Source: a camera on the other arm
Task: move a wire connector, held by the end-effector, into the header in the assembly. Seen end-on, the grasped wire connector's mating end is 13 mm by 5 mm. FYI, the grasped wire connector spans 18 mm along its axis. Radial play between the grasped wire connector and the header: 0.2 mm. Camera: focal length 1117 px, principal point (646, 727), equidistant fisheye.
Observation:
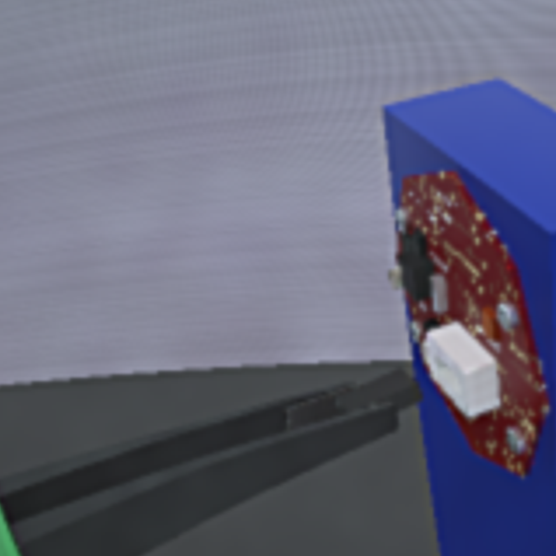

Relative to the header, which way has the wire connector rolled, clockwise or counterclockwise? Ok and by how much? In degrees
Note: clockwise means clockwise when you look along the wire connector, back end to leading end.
Hard to tell from this view: probably between 11 degrees clockwise and 21 degrees counterclockwise. A closer look or another angle would help.

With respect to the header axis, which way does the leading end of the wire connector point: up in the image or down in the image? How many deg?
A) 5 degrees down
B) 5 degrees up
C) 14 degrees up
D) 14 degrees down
B

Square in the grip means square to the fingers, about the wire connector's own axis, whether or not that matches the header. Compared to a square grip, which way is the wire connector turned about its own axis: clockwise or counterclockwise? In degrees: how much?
Hard to tell from this view: probably between 17 degrees clockwise and 14 degrees counterclockwise. A closer look or another angle would help.

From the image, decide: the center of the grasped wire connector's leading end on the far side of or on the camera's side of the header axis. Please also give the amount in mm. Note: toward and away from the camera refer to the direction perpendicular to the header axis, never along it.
Unclear from this view: probably between 5.0 mm to the camera's side and 8.0 mm to the far side. A closer look or another angle would help.

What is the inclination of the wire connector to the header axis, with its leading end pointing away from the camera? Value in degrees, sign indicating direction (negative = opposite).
-5

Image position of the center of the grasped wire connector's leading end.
(412, 383)

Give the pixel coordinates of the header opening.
(447, 374)

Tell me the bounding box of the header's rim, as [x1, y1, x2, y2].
[434, 352, 460, 396]

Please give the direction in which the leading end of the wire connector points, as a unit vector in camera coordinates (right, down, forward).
[0.85, -0.47, 0.24]

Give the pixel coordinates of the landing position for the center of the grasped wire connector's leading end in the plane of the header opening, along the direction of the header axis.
(442, 372)
